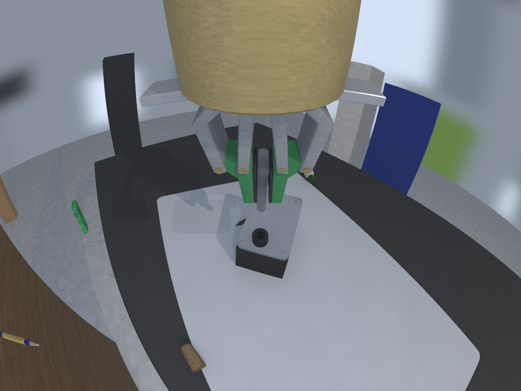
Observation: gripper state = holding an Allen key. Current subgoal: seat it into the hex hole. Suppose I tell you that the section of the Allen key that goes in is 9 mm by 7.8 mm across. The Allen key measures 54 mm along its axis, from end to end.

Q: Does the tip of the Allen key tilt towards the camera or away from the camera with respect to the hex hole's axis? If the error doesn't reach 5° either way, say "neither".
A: neither

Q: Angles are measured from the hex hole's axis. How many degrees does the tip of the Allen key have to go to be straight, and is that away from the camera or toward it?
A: 3°, away from the camera

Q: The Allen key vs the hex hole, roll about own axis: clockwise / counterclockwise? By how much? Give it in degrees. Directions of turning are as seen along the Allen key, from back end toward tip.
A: Unclear from this view: somewhere between 13° counterclockwise and 42° counterclockwise. I'd look again from closer, or from another side.

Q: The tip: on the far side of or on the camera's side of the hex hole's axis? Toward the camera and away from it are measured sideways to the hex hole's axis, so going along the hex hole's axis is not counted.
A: Far side

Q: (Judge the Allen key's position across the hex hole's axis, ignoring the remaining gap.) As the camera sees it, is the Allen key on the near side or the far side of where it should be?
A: the far side

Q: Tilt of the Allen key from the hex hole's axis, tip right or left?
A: Left

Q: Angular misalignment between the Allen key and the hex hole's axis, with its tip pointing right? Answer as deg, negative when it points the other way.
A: -2

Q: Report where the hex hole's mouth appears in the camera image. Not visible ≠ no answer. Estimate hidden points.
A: (260, 235)

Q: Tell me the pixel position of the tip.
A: (261, 208)

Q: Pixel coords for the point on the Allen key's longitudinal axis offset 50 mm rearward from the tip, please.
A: (263, 167)

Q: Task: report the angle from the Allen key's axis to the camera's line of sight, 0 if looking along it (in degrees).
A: 36°

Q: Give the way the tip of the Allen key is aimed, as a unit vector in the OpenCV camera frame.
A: [-0.03, 0.63, 0.77]

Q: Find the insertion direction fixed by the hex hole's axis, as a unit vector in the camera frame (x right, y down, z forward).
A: [0.01, 0.59, 0.81]

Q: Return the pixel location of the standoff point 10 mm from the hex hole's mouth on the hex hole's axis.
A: (260, 230)

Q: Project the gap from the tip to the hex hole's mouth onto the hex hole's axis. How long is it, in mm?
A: 30 mm

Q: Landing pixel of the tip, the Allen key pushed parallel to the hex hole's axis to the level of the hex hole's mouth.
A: (261, 224)

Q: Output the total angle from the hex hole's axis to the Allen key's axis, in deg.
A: 4°
